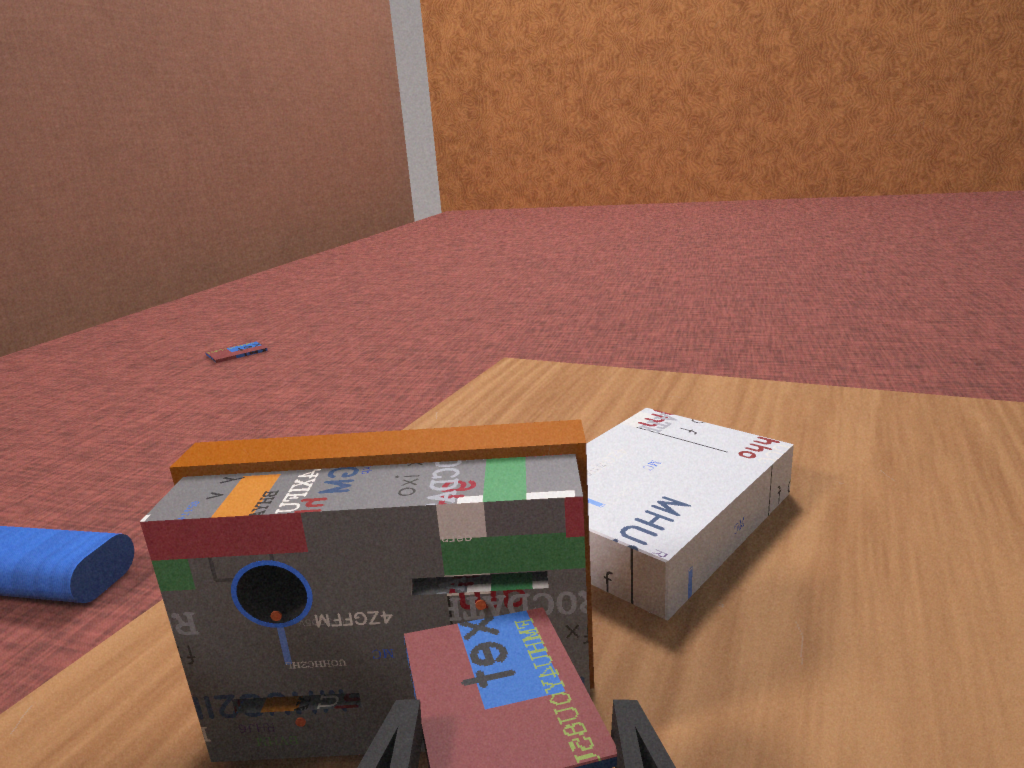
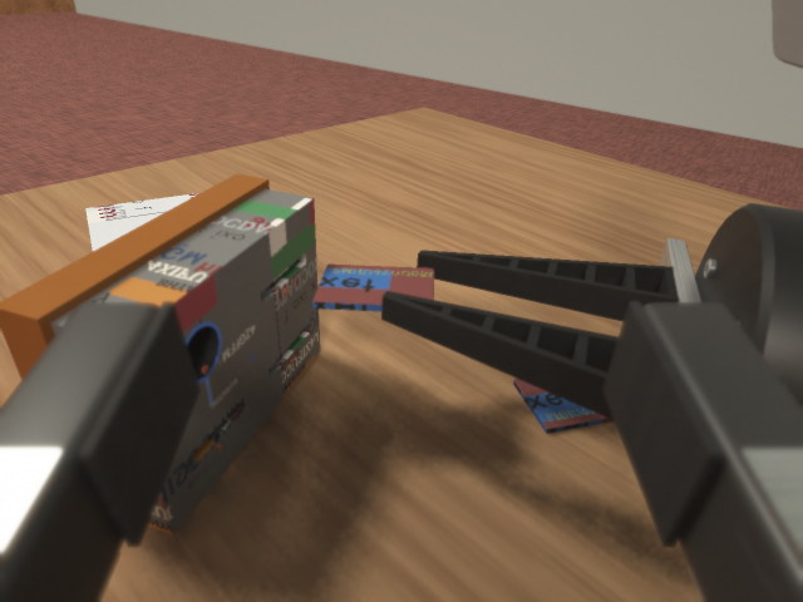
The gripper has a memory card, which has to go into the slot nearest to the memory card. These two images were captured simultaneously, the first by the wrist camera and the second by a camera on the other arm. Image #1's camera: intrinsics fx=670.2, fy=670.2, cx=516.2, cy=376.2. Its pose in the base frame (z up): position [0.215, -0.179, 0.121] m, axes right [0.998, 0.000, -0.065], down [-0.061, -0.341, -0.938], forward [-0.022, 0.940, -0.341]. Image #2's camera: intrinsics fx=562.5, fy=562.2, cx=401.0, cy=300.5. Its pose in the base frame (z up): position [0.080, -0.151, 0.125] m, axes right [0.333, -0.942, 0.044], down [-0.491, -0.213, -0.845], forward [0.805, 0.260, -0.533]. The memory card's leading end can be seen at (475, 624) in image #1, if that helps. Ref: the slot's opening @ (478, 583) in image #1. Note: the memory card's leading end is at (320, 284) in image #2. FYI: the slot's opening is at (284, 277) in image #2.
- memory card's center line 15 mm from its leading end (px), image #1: (497, 687)
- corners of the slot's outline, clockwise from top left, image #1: (408, 578), (547, 571), (548, 587), (411, 595)
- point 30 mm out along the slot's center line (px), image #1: (467, 715)
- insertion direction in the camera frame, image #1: [0.00, -0.34, 0.94]
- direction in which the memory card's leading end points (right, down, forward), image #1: [-0.28, -0.28, 0.92]
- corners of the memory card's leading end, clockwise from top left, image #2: (327, 263), (327, 270), (312, 308), (312, 301)
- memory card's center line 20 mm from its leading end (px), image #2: (391, 287)
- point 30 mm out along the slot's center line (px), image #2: (382, 299)
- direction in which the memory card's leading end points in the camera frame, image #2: [-1.00, -0.04, 0.04]
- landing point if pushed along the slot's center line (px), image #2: (284, 276)
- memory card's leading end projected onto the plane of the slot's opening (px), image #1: (478, 582)

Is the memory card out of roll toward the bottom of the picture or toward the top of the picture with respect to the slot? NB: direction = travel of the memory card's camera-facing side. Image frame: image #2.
up

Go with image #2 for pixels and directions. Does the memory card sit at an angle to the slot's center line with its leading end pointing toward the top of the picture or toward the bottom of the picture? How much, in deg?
10° down

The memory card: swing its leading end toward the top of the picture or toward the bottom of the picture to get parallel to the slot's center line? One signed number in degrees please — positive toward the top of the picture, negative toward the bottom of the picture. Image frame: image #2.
10

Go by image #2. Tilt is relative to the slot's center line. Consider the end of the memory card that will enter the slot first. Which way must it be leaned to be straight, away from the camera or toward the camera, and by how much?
Away from the camera, 13°

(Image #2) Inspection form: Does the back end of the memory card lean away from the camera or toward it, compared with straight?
The back end leans 13° away from the camera.
